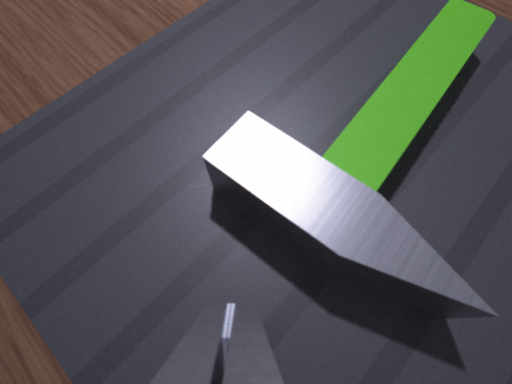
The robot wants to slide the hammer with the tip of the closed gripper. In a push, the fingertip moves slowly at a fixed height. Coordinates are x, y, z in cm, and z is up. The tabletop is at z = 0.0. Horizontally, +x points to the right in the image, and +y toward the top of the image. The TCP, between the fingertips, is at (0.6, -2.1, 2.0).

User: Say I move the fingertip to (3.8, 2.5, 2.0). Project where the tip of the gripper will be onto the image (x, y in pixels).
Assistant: (311, 201)

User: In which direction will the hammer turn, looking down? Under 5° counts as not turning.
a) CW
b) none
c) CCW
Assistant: b

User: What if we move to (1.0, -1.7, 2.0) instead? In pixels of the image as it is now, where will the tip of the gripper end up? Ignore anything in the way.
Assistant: (244, 306)

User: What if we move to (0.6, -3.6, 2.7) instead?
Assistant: (228, 370)
